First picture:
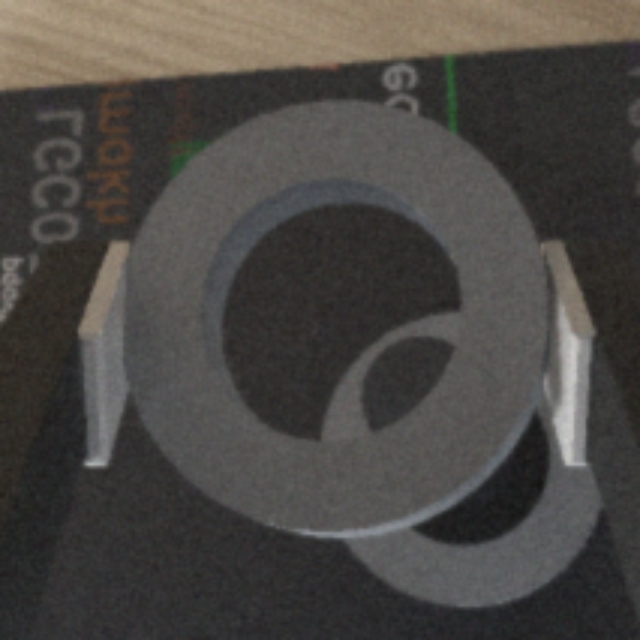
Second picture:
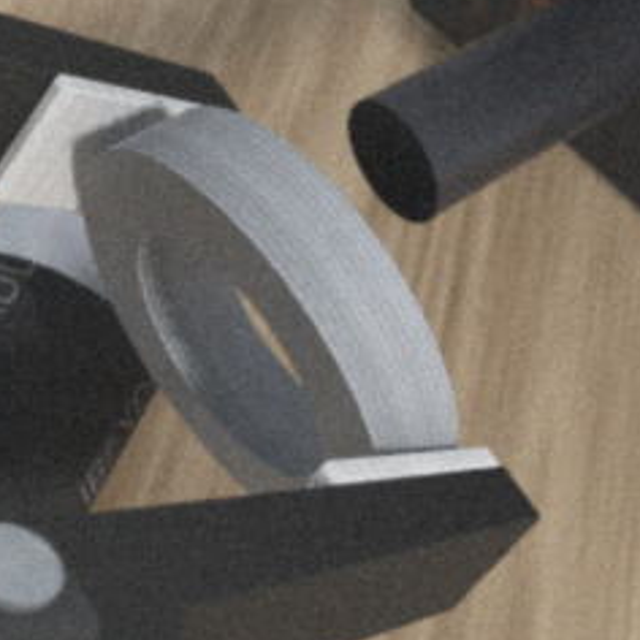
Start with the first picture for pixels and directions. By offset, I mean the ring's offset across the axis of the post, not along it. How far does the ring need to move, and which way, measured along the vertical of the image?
4 mm toward the bottom
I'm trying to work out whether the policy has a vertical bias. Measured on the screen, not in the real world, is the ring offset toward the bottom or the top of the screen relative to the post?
Top
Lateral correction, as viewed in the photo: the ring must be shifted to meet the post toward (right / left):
Right
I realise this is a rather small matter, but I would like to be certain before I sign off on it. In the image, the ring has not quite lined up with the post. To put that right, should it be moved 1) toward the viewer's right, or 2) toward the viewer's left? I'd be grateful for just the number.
1
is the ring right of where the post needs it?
no
